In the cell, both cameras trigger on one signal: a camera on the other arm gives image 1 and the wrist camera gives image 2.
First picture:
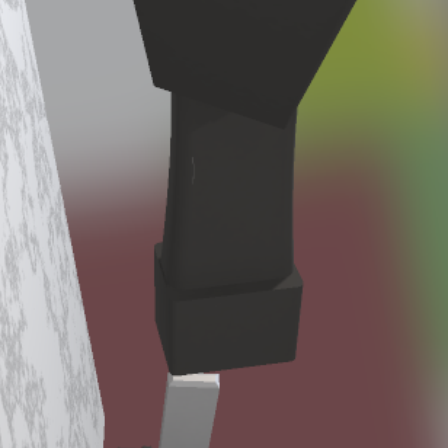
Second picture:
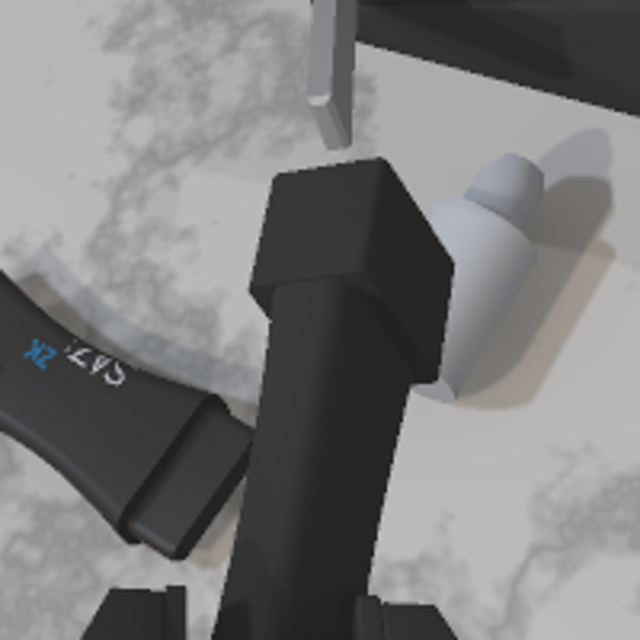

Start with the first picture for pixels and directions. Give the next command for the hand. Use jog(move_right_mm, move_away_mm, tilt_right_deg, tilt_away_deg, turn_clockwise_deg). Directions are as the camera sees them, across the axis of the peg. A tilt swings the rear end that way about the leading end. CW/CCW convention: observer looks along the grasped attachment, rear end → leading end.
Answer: jog(-2.5, 3.4, 5, -7, 9)
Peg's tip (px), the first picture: [194, 377]
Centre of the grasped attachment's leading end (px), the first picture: [223, 339]
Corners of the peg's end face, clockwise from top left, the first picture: [172, 373], [215, 374], [215, 381], [172, 380]
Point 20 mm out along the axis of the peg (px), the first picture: [211, 266]
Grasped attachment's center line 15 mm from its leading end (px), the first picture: [228, 230]
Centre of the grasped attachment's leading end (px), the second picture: [365, 218]
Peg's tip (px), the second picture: [328, 127]
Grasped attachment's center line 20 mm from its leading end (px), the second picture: [323, 446]
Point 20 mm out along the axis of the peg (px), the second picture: [318, 317]
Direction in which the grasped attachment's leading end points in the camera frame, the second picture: [0.24, -0.71, 0.66]
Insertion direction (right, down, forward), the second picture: [0.13, -0.64, 0.75]
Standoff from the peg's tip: 12 mm
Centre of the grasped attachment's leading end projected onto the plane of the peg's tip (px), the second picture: [369, 103]
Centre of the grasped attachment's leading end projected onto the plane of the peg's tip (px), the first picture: [211, 405]
